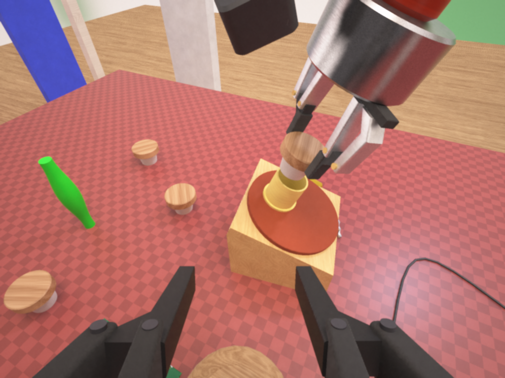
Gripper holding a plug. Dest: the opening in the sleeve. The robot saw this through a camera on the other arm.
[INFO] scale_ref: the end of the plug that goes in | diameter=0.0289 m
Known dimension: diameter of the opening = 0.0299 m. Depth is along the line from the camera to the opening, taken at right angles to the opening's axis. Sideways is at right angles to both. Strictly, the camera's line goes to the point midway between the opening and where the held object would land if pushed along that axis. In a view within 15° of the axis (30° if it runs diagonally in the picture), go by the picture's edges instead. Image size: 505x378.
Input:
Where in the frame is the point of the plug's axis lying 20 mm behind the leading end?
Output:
(301, 155)
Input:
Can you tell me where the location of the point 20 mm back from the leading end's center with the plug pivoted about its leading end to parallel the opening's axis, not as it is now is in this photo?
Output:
(301, 155)
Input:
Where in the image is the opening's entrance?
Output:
(292, 177)
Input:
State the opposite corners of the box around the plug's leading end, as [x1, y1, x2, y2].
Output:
[279, 161, 303, 180]
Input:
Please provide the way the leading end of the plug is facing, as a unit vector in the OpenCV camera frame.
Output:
[-0.31, 0.61, 0.72]
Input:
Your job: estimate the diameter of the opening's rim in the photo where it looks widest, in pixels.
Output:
31
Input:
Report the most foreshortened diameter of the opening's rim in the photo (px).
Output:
20
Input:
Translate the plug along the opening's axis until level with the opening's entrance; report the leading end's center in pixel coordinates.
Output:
(286, 178)
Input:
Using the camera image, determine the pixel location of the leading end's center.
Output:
(291, 170)
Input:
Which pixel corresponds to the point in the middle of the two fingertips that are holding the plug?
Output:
(301, 154)
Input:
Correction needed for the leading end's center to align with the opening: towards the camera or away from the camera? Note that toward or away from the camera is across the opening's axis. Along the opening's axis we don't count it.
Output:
Away
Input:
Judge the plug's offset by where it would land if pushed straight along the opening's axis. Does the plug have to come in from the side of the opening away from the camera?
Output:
No
